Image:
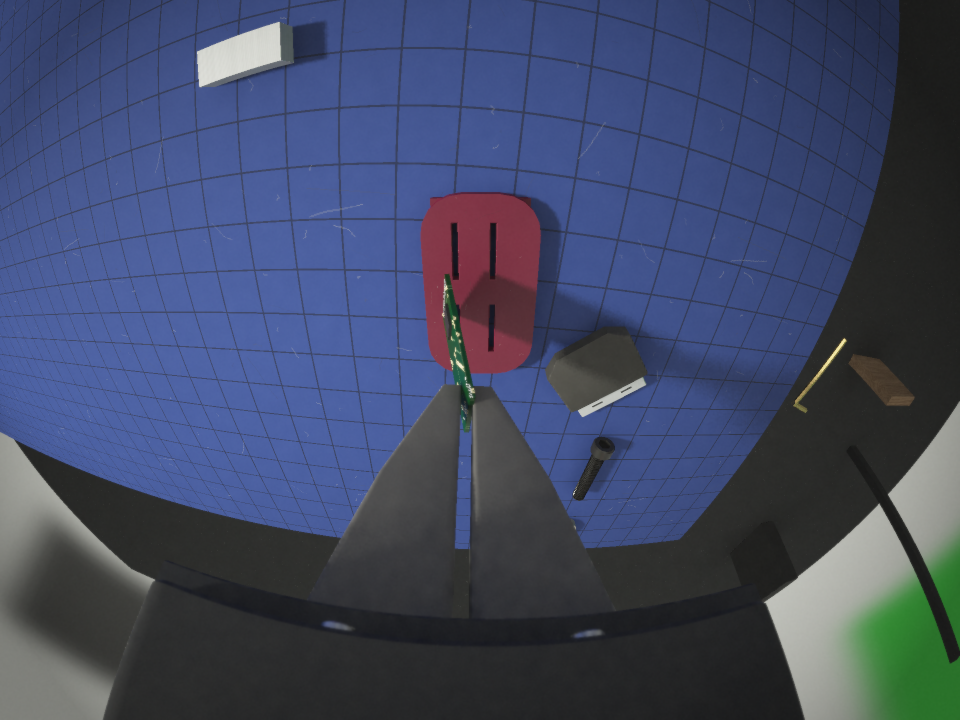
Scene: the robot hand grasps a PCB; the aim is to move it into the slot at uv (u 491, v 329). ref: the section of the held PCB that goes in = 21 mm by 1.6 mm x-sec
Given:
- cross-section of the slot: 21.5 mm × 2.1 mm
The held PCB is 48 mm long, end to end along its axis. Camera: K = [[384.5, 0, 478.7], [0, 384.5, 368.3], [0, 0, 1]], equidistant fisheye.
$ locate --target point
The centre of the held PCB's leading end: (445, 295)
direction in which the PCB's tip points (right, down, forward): [-0.19, -0.81, 0.55]
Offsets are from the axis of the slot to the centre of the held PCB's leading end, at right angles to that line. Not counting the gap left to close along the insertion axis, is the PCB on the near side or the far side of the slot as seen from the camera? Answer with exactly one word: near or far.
near
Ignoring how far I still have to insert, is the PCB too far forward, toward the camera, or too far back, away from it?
It's too far forward.
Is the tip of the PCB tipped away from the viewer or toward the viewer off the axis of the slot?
toward
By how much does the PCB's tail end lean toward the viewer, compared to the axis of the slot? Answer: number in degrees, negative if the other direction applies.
-18
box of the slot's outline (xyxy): [488, 304, 495, 351]
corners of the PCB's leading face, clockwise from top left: (444, 273), (449, 273), (446, 315), (442, 316)
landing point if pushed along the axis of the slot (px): (446, 288)
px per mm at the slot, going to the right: 2.5
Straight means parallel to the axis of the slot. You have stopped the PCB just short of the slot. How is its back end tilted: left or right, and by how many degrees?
Right, 11°
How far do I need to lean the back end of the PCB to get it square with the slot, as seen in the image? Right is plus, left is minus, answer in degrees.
-11°
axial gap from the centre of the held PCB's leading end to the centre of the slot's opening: 6.3 mm
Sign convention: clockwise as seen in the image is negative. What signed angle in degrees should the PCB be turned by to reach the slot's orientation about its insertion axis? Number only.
4
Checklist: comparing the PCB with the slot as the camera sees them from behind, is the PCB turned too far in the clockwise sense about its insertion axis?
Yes
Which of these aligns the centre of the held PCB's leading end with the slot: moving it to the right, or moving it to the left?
right
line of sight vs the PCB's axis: 45°
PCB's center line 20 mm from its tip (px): (453, 338)
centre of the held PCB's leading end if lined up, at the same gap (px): (492, 337)
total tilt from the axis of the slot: 21°
